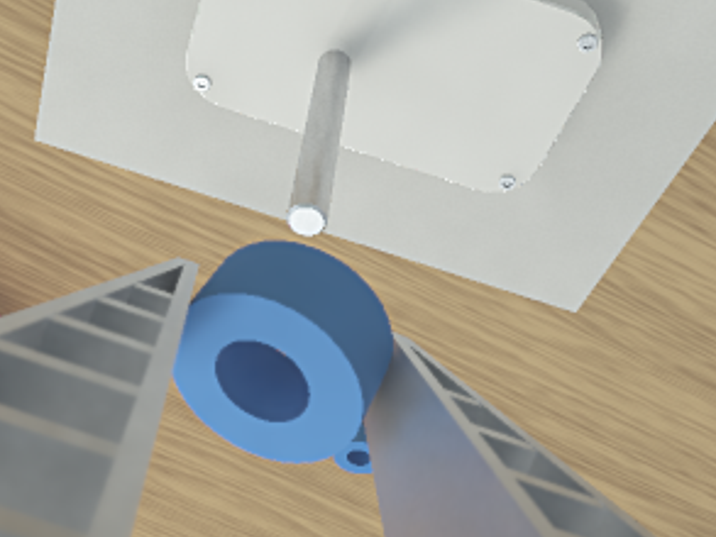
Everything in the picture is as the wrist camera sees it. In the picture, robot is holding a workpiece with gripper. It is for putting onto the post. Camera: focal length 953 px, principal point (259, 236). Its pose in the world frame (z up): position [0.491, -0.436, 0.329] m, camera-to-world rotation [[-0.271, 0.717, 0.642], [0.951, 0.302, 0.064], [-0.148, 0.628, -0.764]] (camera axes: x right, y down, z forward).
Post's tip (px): (306, 221)
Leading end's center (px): (299, 323)
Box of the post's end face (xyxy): [289, 208, 323, 235]
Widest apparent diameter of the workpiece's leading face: 197 px
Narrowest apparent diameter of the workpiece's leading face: 143 px
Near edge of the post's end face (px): (308, 208)
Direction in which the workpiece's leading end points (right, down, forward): [0.40, -0.51, 0.76]
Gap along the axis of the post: 42 mm
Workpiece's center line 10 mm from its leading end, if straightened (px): (290, 377)
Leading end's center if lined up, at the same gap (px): (275, 397)
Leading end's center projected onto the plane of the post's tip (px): (327, 151)

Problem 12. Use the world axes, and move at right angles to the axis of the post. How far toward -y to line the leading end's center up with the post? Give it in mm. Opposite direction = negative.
-1

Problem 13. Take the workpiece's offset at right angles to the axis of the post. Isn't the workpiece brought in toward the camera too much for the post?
Yes

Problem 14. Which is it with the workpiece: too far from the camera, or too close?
Too close to the camera, 16 mm.

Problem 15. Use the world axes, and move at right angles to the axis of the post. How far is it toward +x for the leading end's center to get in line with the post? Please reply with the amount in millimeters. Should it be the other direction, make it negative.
16

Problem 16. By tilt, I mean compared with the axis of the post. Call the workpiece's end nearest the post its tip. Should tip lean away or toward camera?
toward

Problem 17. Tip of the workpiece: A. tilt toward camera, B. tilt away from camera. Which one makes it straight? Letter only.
A

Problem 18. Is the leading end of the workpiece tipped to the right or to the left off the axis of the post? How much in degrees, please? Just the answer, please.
16° right

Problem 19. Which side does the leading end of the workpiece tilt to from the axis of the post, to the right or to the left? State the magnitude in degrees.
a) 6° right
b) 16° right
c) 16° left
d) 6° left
b

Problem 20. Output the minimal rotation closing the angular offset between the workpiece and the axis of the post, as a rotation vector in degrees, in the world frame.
[-16, 1, 0]
